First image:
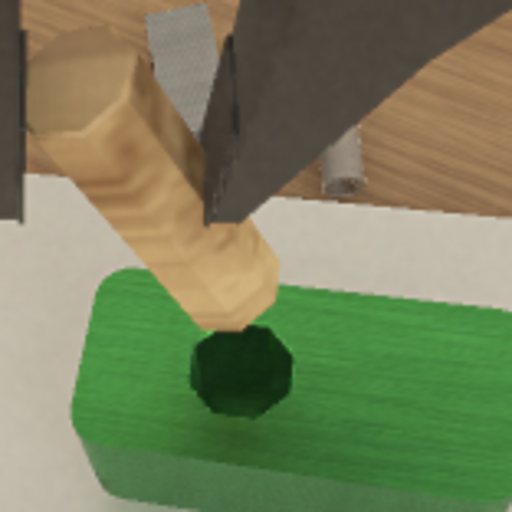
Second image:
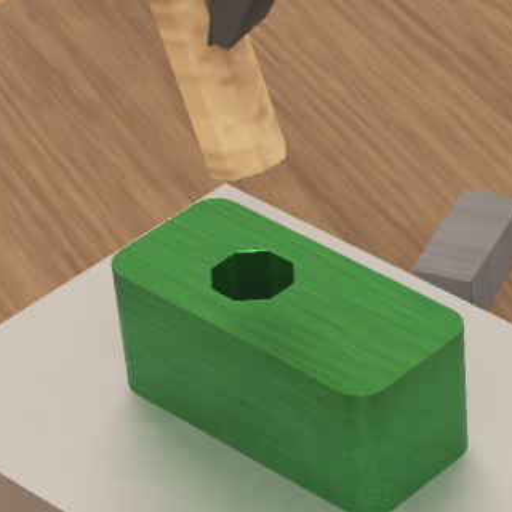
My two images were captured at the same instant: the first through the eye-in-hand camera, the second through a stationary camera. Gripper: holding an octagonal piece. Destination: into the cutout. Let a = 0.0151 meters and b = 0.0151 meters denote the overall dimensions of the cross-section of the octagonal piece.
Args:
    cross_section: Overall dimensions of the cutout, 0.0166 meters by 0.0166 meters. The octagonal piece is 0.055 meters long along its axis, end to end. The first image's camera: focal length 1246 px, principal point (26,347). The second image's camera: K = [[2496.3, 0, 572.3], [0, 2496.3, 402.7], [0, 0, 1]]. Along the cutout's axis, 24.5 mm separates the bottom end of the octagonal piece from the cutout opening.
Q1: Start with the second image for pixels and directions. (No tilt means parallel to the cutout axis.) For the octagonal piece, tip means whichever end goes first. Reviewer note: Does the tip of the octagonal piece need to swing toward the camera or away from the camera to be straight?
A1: The tip needs to swing 11° away from the camera.
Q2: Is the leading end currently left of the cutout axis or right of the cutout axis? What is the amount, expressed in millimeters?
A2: right, 1.6 mm
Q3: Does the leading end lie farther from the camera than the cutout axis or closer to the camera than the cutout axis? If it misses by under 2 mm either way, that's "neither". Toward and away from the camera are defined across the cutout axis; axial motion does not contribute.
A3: farther
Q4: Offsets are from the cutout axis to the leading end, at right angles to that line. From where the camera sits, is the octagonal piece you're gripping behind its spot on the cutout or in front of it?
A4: Behind
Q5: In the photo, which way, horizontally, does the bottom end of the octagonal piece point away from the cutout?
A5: Right
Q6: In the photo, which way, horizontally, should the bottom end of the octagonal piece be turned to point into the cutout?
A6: Left
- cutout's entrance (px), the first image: (240,368)
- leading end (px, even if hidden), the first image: (230,284)
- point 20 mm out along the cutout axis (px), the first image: (236,318)
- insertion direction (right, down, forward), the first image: [0.19, 0.40, 0.90]
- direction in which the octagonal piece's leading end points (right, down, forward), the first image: [0.46, 0.39, 0.80]
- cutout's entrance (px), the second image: (252,274)
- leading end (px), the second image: (249,163)
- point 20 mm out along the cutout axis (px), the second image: (243,192)
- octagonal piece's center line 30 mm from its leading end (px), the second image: (201,24)
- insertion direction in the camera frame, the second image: [0.00, 0.77, 0.63]
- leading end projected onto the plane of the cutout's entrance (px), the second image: (259,264)
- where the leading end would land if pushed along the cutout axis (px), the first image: (237,349)
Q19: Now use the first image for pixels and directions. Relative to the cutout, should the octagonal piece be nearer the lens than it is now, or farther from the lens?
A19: Nearer
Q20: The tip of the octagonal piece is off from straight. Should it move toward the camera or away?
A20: away
